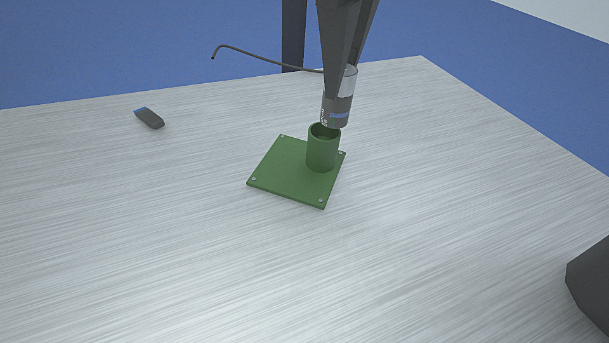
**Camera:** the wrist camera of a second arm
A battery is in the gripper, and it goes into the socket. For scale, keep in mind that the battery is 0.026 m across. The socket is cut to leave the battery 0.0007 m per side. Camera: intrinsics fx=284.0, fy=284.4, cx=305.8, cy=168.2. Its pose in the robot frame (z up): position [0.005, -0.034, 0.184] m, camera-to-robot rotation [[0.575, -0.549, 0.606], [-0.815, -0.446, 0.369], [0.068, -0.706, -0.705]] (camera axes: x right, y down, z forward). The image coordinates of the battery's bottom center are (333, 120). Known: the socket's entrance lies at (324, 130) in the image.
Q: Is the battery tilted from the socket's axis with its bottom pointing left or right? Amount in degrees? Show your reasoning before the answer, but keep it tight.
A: Bottom at (333, 120)
20 mm back along its center line: (336, 101)
If it were straight, that would be at (336, 101)
The difference has a component of 0.0 px right
At about 1.15 px/mm, that's 0.0 / 1.15 = 0.0 mm
Its top leans asin(0.0 / 20) = 0° that way
Final answer: 0°
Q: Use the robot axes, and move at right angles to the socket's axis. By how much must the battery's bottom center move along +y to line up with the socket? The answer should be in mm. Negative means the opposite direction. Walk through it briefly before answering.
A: Move right ≈ -6.6 mm, along [0.45, -0.89, 0.00]
Move farther from the camera ≈ -0.9 mm, along [0.89, 0.45, 0.00]
y: -6.6 × -0.89 + -0.9 × 0.45 = 5.5 mm
Final answer: 5.5
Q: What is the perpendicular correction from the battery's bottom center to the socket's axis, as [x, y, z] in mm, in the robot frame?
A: [-3.8, 5.5, 0.0]
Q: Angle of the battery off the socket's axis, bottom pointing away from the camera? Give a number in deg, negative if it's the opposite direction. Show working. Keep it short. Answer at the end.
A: If it were straight, the battery would be seen about 55° from end-on
It's seen about 55° from end-on
Its top leans 55 - 55 = 0°
Final answer: 0
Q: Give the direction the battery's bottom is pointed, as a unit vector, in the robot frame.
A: [0.00, 0.00, -1.00]
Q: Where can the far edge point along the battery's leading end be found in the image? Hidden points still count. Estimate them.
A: (334, 112)
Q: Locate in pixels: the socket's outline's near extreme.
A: (323, 139)
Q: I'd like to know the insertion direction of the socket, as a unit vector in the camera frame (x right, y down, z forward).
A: [-0.07, 0.71, 0.70]
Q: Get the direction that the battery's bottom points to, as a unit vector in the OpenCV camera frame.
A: [-0.07, 0.71, 0.70]
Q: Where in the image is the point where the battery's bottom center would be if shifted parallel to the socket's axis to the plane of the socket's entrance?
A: (331, 131)
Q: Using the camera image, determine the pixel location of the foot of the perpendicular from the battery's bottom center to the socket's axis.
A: (326, 120)
